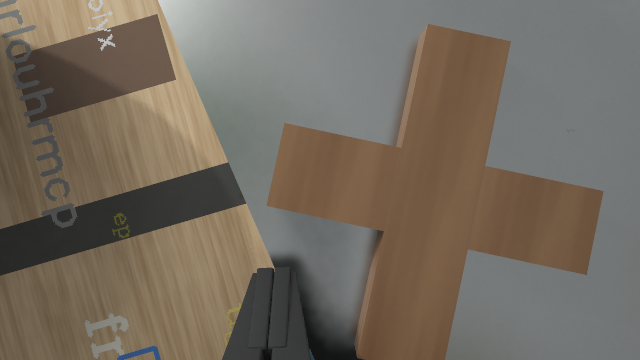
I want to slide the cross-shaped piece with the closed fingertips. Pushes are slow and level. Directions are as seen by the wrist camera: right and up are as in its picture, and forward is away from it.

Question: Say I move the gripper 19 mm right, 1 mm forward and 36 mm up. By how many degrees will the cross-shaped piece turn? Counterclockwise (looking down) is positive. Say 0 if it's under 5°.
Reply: -17

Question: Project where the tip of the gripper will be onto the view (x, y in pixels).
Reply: (331, 178)
